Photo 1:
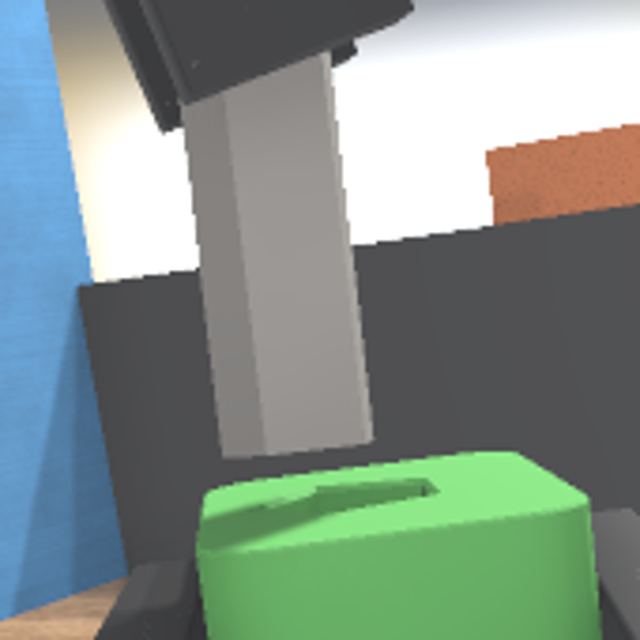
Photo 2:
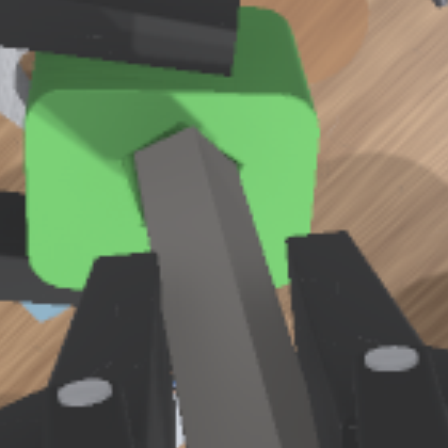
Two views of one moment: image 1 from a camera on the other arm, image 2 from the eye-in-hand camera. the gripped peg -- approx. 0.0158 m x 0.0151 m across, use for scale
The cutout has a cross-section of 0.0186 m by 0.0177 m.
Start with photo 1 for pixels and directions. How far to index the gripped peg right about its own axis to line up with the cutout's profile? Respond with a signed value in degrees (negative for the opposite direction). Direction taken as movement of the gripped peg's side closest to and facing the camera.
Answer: 9.1

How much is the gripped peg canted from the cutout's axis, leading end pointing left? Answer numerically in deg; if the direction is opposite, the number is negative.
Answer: 0.7

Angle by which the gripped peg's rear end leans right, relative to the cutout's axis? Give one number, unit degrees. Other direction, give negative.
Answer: 0.7

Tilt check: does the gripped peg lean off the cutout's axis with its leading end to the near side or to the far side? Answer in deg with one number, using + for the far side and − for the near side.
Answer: -4.9

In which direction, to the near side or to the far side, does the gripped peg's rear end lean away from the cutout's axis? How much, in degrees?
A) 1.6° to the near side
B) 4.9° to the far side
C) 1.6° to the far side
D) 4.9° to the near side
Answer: B

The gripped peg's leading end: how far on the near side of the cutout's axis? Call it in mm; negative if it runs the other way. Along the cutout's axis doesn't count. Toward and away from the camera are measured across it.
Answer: 0
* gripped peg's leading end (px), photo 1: x=303, y=449
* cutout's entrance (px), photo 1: x=350, y=495
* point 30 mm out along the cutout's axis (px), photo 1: x=313, y=196
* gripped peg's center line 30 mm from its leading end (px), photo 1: x=268, y=148
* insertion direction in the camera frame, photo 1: [0.11, 0.98, 0.17]
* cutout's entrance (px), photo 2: x=179, y=180
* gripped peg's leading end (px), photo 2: x=182, y=174
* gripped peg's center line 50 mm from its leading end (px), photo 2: x=231, y=378
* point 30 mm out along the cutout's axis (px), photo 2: x=186, y=285
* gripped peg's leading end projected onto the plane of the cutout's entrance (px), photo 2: x=181, y=157
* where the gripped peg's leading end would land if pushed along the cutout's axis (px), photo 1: x=310, y=500
